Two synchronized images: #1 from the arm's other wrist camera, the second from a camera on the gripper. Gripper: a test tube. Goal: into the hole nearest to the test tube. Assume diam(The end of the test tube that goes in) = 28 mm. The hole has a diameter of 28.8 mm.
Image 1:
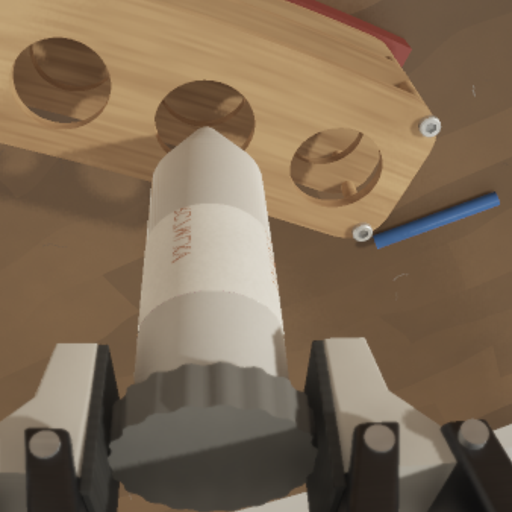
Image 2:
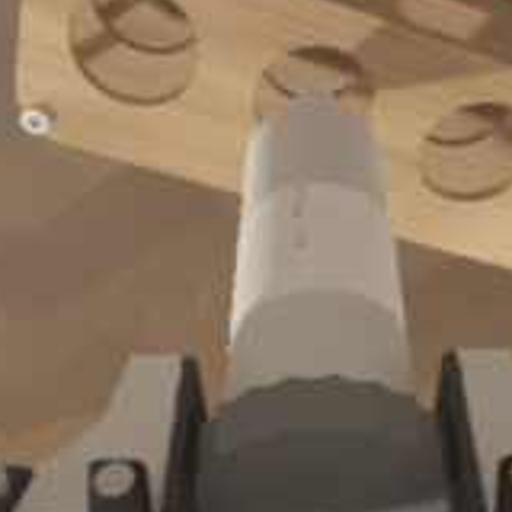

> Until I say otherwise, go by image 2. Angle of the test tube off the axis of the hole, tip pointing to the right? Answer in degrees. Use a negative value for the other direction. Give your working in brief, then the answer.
Tip at [313, 99]
50 mm back along its center line: [316, 241]
If it were straight, that would be at [316, 241]
The difference has a component of 0.0 px to the left
At about 5.47 px/mm, that's 0.0 / 5.47 = 0.0 mm
Its tail end leans asin(0.0 / 50) = 0° that way
=> 0

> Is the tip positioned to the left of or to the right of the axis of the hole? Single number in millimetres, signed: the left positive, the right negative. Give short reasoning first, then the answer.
Tip at [313, 99], hole at [314, 104]
Gap along the axis ≈ 2.3 mm
Pushed straight in, it lands at [313, 94]
Its miss has a component of 1.2 px to the left
Scale that way ≈ 4.3 px/mm
Offset = 1.2 / 4.3 = 0.3 mm
=> +0.3

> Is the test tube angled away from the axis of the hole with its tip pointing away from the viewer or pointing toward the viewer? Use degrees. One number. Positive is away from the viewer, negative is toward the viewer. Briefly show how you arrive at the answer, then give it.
Tip at [313, 99]
50 mm back along its center line: [316, 241]
If it were straight, that would be at [316, 241]
The difference has a component of 0.1 px away from the viewer
At about 4.19 px/mm, that's 0.1 / 4.19 = 0.0 mm
Its tail end leans asin(0.0 / 50) = 0° that way
=> 0

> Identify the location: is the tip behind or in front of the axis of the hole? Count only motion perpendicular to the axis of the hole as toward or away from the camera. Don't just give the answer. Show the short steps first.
Image 2: tip at [313, 99], hole at [314, 104]
Image 1: tip at [205, 137], hole at [204, 125]
Let g be the gap along the axis, d the offset away from image 2's camera, and s the offset to the right in image 2
s ≈ -0.3 mm
In image 2 it looks -1.1 mm out along the axis: 0.5 g + 0.86 d = -1.1
In image 1 it looks 3.4 mm out along the axis: 0.48 g - 0.88 d = 3.4
Solving: g = 2.3 mm, d = -2.6 mm
=> in front
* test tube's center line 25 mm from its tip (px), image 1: [207, 187]
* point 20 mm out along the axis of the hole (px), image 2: [315, 153]
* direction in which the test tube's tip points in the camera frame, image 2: [0.01, -0.72, 0.69]
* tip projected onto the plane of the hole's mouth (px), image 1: [205, 133]

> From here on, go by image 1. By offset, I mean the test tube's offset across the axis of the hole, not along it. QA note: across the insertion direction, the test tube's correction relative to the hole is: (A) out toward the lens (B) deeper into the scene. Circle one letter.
A

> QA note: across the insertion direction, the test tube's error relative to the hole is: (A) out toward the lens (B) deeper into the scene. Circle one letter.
B
